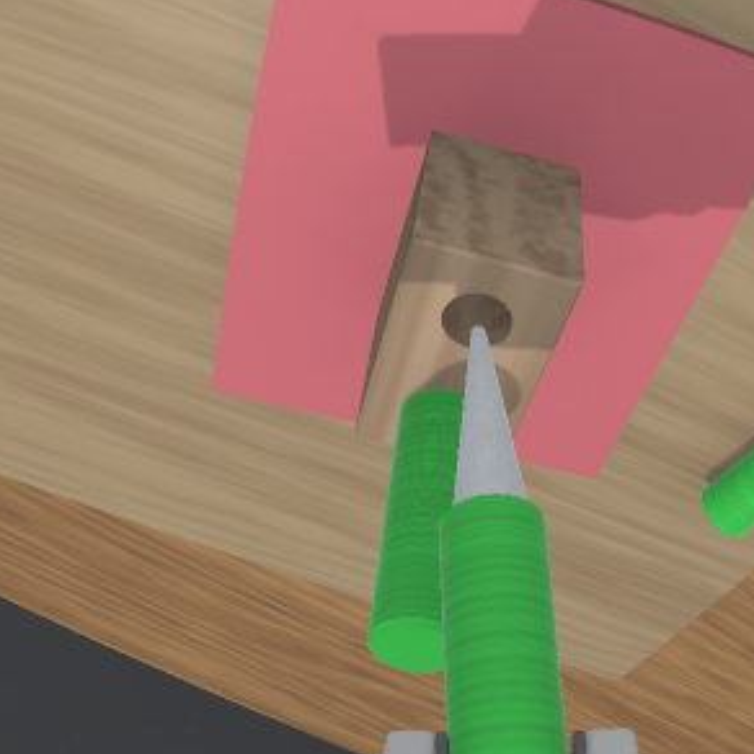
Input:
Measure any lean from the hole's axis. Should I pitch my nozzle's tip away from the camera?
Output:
Yes.
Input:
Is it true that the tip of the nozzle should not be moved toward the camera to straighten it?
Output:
Yes
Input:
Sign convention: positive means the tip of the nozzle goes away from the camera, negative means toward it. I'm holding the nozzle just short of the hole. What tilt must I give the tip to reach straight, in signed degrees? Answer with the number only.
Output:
9
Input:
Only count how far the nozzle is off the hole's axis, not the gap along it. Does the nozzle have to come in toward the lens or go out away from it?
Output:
out
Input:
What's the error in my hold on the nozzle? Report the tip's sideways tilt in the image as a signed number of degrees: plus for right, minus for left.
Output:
-7°
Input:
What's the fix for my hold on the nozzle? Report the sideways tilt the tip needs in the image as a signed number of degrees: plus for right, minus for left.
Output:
7°
